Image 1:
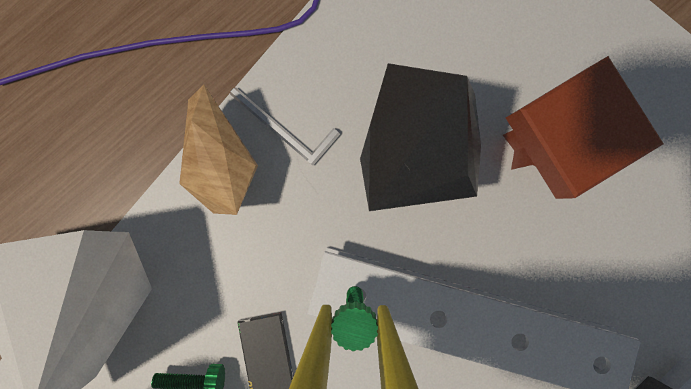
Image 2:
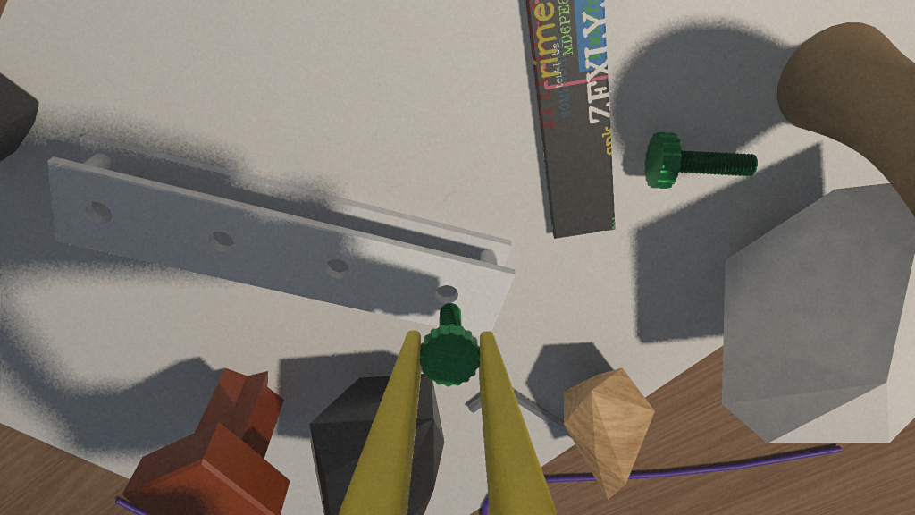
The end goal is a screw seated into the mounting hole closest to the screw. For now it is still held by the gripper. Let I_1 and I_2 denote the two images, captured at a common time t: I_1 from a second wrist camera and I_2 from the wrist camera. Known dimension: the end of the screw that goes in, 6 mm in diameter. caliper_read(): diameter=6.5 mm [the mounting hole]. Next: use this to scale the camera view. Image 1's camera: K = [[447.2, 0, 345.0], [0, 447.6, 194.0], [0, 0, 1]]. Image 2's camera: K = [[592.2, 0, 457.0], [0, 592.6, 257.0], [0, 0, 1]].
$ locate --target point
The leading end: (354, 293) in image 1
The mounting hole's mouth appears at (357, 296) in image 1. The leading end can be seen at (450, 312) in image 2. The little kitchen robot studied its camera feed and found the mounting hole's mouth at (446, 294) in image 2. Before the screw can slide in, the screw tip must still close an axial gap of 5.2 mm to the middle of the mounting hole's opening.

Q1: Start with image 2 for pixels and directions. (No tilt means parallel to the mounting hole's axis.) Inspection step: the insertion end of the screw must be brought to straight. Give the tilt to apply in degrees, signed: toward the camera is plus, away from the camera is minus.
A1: 13.5°
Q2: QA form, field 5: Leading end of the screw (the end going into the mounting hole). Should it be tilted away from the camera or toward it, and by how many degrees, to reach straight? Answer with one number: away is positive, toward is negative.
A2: -13.5°
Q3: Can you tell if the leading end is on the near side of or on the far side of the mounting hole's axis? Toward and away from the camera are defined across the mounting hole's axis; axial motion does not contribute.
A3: Far side
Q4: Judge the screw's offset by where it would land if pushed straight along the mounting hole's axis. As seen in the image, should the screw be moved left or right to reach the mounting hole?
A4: Left
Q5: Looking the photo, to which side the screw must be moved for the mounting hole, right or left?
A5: Left
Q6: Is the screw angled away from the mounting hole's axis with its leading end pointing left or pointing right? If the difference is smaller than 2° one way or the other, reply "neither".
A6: neither
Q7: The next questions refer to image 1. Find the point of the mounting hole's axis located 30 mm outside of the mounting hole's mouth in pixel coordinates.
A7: (359, 316)
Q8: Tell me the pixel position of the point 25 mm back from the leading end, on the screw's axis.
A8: (354, 328)
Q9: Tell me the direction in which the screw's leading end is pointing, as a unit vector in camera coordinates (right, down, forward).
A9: [0.02, -0.21, 0.98]
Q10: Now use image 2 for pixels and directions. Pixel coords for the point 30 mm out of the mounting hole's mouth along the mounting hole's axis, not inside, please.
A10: (443, 370)
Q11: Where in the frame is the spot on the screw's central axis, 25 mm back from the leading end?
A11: (449, 357)
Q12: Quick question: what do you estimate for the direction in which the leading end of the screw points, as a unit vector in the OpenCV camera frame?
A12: [-0.01, -0.34, 0.94]
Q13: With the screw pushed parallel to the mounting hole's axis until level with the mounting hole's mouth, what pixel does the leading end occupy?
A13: (450, 300)
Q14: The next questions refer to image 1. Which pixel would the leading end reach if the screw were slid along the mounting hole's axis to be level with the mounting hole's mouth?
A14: (354, 290)
